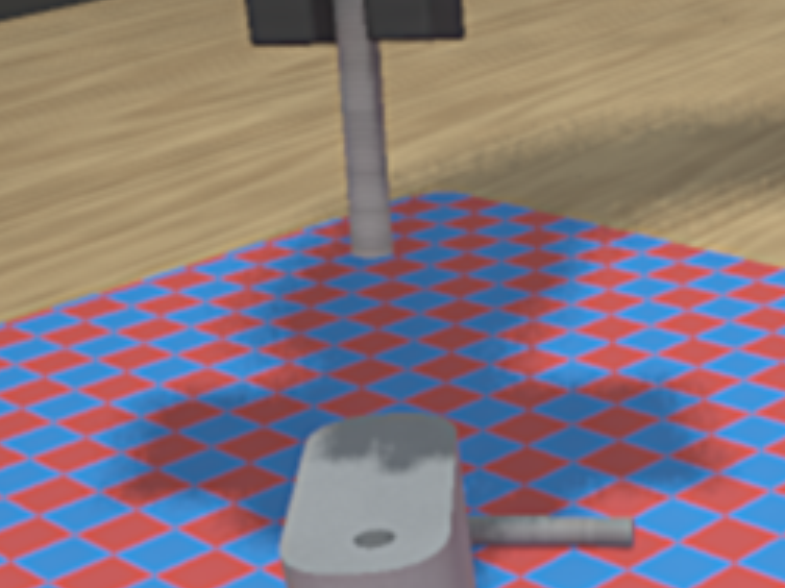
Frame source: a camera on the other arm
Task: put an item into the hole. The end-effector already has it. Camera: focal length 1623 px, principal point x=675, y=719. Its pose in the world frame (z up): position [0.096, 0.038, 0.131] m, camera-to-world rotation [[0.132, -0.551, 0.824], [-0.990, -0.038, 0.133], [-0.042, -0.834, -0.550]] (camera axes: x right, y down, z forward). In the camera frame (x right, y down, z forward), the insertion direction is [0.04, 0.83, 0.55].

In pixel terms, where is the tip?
x=372, y=252

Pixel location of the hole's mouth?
x=374, y=538

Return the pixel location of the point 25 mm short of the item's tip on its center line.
x=358, y=39

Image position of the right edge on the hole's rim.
x=394, y=535

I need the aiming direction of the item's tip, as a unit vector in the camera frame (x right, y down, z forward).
[-0.03, 0.87, 0.50]

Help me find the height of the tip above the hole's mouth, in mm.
37 mm

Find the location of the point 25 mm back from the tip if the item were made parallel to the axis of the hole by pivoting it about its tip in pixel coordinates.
x=341, y=42

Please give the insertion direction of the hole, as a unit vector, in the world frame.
[0.00, 0.00, -1.00]

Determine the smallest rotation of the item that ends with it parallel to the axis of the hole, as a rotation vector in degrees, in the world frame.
[-3, -4, 0]

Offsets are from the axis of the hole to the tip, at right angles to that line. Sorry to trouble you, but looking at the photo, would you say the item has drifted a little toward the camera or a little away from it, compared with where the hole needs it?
away

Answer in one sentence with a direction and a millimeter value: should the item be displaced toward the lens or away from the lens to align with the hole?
It should be displaced 6 mm toward the lens.

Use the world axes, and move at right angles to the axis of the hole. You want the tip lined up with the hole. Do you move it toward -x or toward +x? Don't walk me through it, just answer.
-x

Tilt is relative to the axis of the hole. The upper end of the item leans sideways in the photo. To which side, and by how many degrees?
Right, 4.6°

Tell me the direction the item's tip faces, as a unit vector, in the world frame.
[-0.07, 0.06, -1.00]

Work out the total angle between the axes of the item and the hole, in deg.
5.3 degrees
